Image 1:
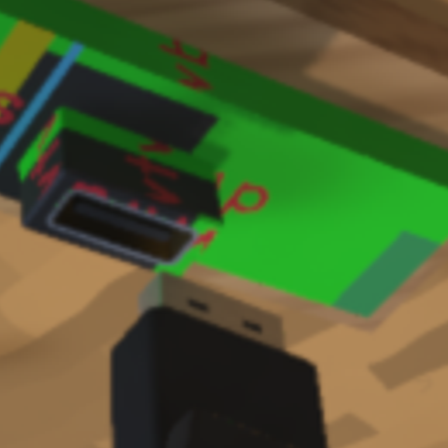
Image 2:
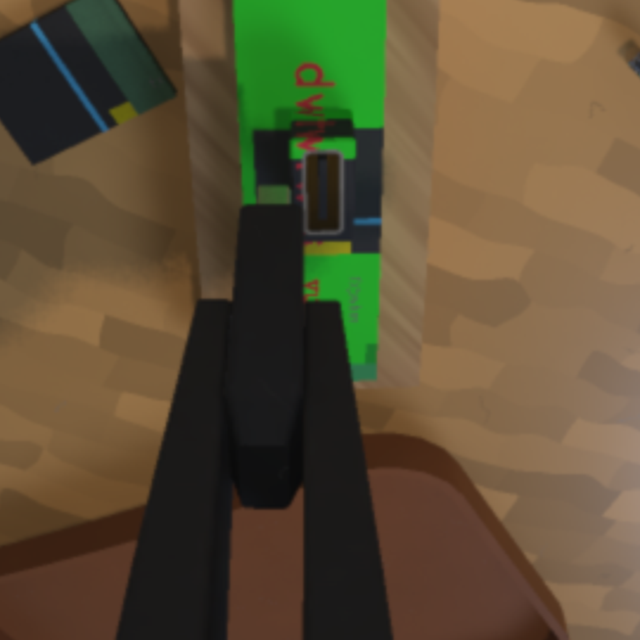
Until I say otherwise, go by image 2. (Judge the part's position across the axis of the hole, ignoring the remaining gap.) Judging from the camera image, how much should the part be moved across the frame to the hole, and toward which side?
7 mm toward the right
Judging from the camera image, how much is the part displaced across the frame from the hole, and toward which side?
7 mm toward the left
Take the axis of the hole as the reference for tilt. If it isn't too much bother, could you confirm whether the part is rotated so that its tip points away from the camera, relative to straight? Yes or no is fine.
No
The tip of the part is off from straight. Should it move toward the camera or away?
away
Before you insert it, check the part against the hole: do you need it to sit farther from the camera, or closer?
Farther
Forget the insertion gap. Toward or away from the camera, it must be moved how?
Away from the camera
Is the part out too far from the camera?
No
